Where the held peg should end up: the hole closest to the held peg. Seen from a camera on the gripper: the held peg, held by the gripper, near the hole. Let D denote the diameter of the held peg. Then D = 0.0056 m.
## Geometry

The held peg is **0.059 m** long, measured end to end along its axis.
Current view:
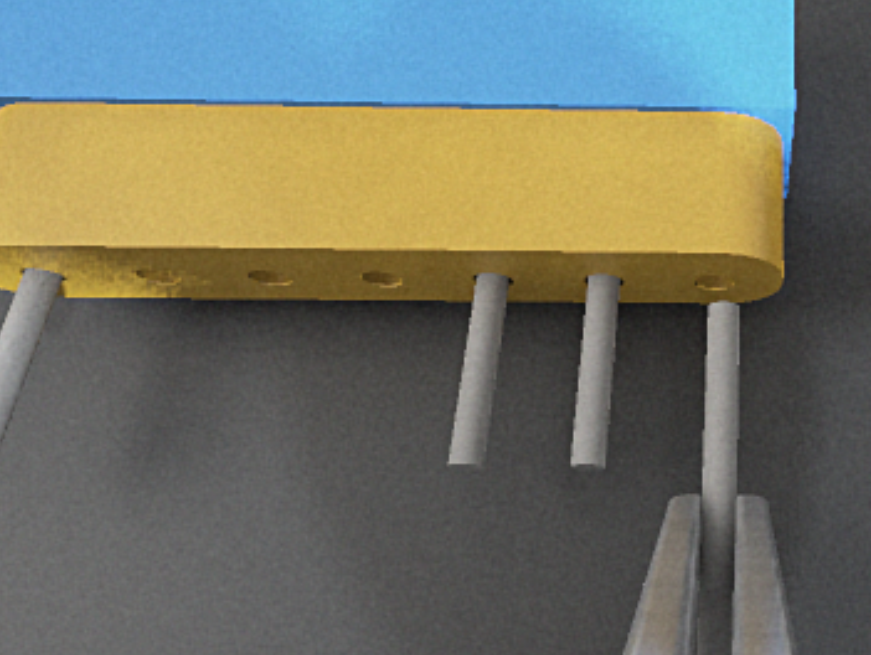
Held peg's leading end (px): (724, 307)
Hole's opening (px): (714, 282)
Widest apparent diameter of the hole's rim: 37 px
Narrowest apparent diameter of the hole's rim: 13 px
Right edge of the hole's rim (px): (733, 283)
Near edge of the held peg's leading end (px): (724, 301)
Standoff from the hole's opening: 4.7 mm
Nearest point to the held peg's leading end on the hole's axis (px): (713, 307)
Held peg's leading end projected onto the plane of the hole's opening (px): (724, 282)
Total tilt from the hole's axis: 0°
